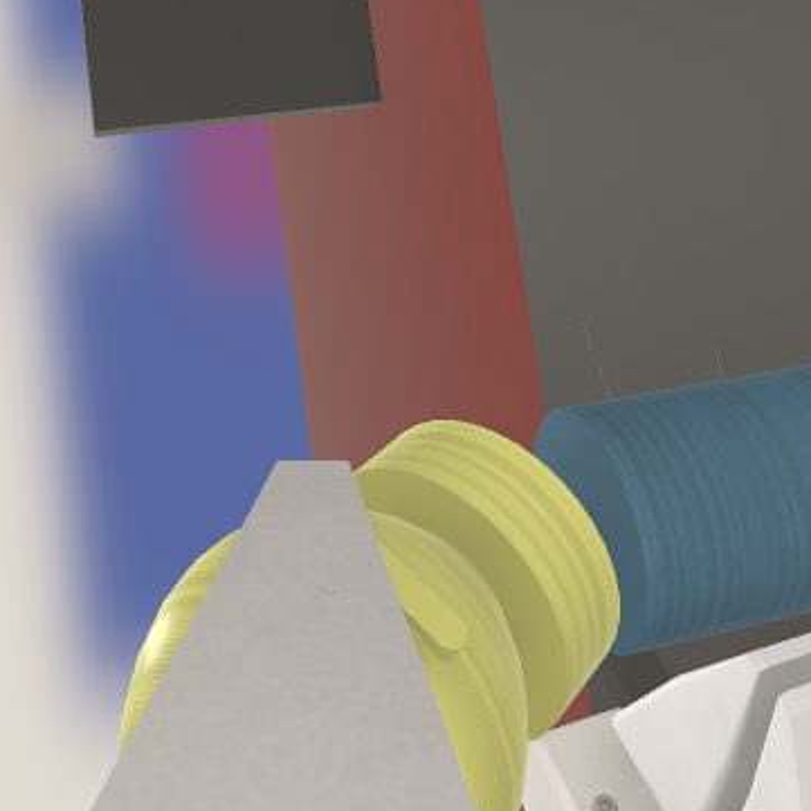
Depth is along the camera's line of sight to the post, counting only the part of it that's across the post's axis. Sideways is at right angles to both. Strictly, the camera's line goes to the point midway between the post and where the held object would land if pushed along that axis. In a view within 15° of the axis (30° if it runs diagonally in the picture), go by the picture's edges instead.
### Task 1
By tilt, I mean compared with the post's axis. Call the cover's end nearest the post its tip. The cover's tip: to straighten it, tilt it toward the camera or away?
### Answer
Toward, by 26.5°.
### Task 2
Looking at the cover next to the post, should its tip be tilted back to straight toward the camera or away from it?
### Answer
Its tip should be tilted back toward the camera.
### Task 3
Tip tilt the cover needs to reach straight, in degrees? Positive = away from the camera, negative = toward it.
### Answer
-26.5°
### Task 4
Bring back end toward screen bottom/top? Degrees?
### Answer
Toward screen top, 23.5°
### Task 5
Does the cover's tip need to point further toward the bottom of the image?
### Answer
Yes
